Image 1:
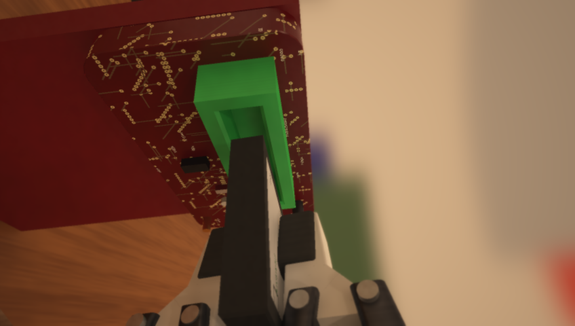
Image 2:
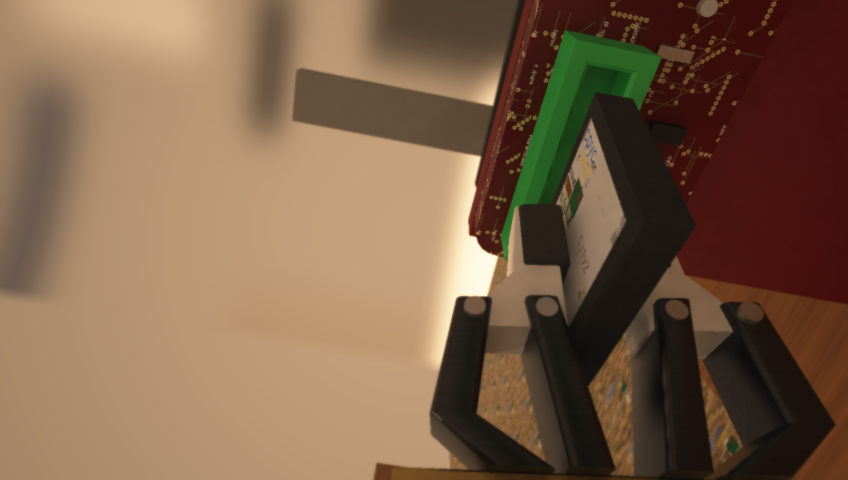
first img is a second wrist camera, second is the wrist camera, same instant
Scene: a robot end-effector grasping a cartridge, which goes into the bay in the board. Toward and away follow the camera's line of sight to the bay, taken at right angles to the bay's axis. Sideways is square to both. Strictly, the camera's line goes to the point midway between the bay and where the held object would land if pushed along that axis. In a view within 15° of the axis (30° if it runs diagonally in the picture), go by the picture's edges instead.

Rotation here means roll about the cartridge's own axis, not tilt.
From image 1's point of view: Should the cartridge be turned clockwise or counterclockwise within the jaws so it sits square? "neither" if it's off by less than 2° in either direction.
Counterclockwise
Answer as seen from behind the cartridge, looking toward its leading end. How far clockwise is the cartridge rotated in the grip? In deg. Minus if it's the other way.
9
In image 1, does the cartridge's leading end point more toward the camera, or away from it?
Away
